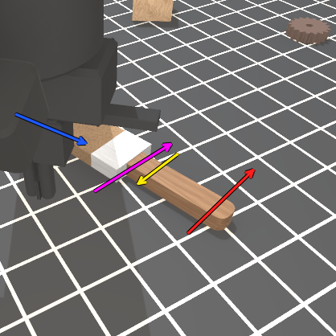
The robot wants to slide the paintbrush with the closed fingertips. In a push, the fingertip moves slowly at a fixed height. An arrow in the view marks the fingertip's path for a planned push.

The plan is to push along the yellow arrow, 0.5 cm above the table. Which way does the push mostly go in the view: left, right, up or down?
left

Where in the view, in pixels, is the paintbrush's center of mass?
(128, 159)

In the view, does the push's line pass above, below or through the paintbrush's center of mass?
Below it

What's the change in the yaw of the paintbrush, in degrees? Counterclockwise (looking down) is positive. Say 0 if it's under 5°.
-24
